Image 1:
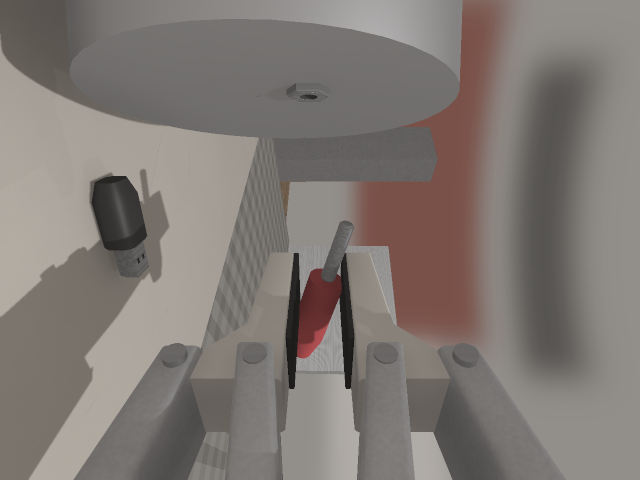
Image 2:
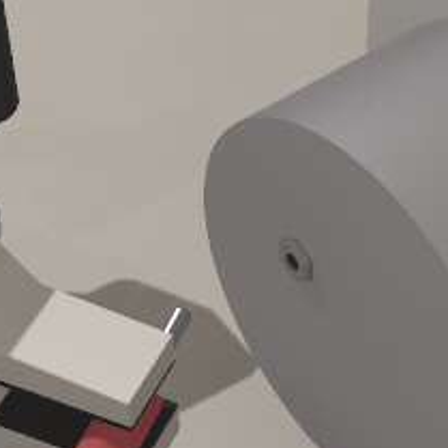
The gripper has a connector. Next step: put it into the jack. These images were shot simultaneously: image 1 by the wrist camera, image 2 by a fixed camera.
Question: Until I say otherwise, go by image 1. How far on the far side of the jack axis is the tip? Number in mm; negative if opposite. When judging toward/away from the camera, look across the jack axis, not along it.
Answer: 4.1
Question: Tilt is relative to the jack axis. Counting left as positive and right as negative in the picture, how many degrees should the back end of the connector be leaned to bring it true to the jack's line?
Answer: -17°
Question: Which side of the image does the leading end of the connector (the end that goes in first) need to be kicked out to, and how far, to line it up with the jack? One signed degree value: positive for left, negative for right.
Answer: 17°
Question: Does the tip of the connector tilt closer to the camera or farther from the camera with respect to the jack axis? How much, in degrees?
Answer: closer, 23°
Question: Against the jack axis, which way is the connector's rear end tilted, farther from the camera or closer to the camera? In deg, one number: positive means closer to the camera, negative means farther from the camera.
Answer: -23
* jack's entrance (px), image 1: (308, 97)
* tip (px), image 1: (347, 223)
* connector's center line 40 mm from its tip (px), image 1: (306, 336)
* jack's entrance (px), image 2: (292, 262)
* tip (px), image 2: (184, 310)
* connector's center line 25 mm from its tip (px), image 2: (121, 423)
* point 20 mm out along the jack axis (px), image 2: (214, 308)
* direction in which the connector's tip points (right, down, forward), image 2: [0.43, -0.83, 0.36]
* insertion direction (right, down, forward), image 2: [0.76, -0.47, 0.44]
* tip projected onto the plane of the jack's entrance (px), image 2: (305, 238)
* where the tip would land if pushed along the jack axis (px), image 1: (348, 101)
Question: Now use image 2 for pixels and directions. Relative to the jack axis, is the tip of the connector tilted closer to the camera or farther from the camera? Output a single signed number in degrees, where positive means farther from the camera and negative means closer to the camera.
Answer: 0
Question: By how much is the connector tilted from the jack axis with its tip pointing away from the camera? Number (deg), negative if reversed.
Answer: 0
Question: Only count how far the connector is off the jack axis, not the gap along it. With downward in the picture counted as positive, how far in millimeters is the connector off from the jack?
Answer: -2.7 mm
